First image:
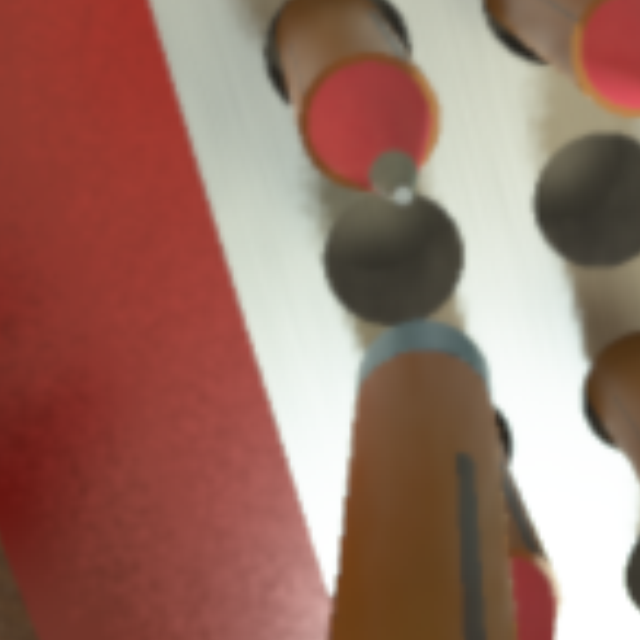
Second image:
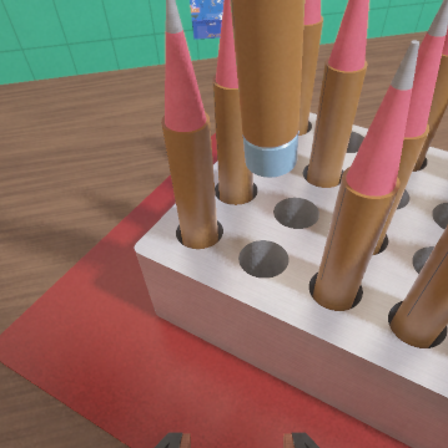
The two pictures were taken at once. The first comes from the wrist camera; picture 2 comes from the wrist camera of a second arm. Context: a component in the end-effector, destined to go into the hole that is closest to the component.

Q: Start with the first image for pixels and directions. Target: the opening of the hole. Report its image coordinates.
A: (394, 258)
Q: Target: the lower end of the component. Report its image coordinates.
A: (423, 380)
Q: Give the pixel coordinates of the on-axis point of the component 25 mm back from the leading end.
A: (423, 462)
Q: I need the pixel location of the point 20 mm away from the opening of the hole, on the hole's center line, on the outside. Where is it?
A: (409, 299)
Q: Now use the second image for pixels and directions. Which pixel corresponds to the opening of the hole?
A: (263, 258)
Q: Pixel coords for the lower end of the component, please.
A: (271, 161)
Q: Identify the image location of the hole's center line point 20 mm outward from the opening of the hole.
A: (266, 222)
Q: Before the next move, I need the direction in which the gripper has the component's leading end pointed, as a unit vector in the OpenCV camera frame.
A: [0.09, 0.50, 0.86]
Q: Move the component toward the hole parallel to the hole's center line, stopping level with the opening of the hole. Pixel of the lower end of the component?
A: (264, 262)
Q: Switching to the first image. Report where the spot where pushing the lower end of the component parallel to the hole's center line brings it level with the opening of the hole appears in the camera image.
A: (384, 269)
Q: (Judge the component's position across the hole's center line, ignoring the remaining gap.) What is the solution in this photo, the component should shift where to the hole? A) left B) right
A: B
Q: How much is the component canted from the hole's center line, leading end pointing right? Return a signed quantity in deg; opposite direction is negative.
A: 7
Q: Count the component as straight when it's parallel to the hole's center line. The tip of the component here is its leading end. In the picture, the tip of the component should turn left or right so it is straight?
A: left
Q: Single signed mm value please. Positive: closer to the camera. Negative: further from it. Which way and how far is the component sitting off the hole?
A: -1.1
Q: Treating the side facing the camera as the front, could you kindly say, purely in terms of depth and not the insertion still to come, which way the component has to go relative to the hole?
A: Toward the front
